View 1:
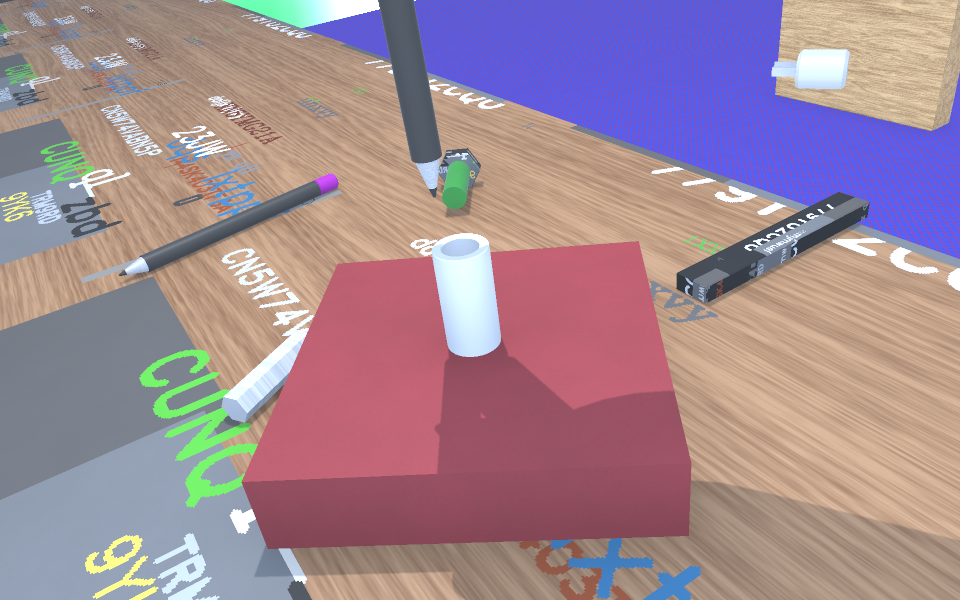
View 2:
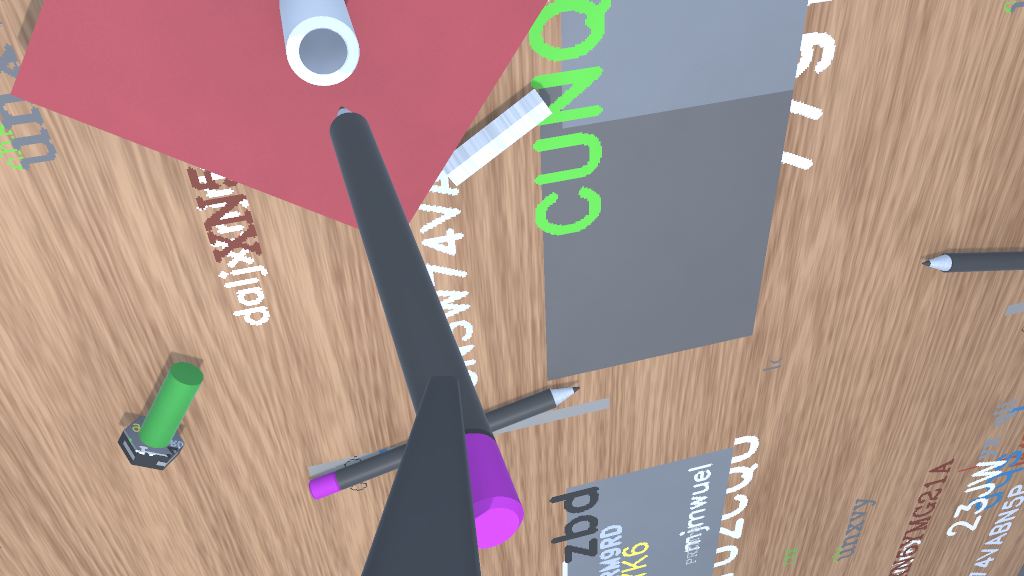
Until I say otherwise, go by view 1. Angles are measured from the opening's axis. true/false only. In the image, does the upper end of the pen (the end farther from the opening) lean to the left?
true
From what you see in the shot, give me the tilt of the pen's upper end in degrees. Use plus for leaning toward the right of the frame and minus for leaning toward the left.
-1.6°
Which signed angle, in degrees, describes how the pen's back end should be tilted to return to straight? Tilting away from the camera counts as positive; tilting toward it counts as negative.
+1.7°
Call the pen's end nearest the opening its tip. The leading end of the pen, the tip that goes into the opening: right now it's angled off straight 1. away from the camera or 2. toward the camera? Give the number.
1
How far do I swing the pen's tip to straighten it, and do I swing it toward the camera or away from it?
1.7°, toward the camera
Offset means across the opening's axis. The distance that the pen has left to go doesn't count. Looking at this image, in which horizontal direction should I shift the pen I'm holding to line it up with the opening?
To the right.
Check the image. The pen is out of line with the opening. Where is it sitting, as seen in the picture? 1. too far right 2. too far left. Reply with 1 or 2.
2
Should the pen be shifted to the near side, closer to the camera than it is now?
Yes
